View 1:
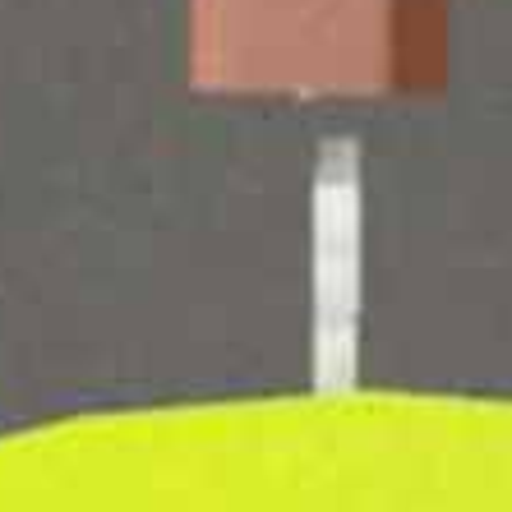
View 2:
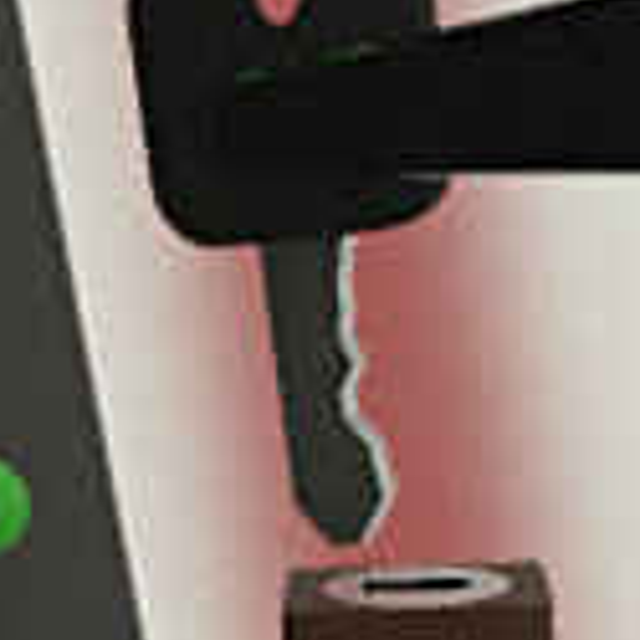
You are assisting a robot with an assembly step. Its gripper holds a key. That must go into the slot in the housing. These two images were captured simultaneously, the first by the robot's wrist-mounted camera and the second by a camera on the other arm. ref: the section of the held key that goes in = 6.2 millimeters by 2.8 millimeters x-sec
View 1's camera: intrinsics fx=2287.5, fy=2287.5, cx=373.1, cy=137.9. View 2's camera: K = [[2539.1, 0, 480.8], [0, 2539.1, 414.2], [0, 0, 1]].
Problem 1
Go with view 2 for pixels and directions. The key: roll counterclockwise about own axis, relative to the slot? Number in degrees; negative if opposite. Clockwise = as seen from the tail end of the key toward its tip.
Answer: -17
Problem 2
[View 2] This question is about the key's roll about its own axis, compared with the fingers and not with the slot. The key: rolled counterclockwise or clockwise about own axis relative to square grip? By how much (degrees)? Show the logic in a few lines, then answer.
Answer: Across its tip, its midline runs from x=338, y=542 to x=366, y=540
Square in the fingers, that would run from x=338, y=542 to x=366, y=540
So it's rolled about 0°
Answer: 0 degrees
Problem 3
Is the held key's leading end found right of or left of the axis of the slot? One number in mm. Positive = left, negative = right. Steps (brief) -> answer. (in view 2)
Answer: Tip at x=352, y=541, slot at x=416, y=586
Gap along the axis ≈ 3.0 mm
Pushed straight in, it lands at x=354, y=587
Its miss has a component of 62.6 px left
Scale that way ≈ 15.49 px/mm
Offset = 62.6 / 15.49 = 4.0 mm
Answer: 4.0
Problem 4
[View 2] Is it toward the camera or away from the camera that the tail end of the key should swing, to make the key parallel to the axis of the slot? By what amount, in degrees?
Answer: 1 degree toward
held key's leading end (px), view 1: x=337, y=136
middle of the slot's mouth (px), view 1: x=323, y=92
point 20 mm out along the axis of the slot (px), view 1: x=315, y=388
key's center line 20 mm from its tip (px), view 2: x=310, y=233
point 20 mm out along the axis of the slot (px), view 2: x=408, y=277
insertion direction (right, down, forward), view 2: [0.02, 0.99, 0.15]
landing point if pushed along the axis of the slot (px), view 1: x=338, y=92
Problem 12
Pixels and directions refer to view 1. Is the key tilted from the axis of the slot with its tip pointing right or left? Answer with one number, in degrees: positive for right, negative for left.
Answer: -1
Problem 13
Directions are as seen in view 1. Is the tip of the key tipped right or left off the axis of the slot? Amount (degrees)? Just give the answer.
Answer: 1 degree left
